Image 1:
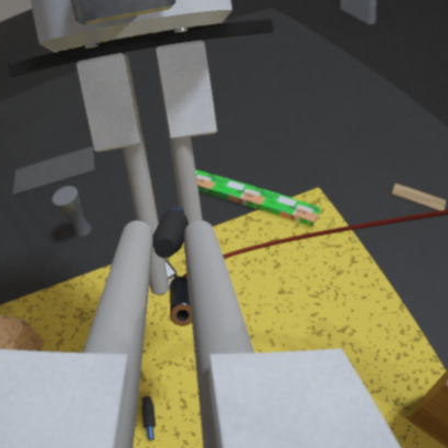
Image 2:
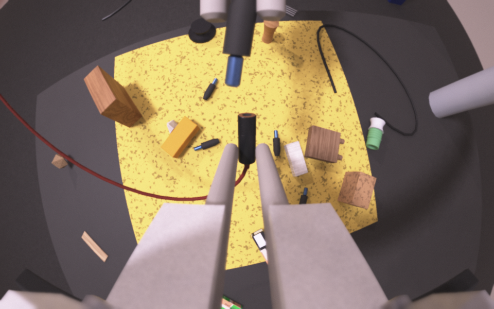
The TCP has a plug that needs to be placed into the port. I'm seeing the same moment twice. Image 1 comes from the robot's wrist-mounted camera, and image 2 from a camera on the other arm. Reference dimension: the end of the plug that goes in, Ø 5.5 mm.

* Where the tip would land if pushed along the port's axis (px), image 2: (233, 153)
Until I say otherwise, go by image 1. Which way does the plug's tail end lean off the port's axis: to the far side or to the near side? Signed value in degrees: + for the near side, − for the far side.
-1
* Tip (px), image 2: (232, 86)
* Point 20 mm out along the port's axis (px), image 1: (184, 337)
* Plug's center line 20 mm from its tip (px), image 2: (239, 29)
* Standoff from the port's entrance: 25.8 mm
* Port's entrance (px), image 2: (246, 114)
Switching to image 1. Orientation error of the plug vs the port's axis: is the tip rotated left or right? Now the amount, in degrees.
8 degrees right
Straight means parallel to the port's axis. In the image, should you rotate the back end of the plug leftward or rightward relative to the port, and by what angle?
Rightward, 8°
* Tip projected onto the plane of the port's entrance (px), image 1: (176, 198)
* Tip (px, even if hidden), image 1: (178, 213)
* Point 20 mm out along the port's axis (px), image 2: (246, 83)
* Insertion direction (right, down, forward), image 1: [0.04, -0.32, 0.95]
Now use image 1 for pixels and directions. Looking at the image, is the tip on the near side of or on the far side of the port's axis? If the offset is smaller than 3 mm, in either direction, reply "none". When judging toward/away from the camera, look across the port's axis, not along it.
Near side
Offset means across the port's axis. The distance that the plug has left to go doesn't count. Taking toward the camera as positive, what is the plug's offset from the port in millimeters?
54.9 mm
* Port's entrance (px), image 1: (182, 315)
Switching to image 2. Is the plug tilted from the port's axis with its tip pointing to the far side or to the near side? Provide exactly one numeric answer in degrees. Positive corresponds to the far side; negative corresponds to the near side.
-1
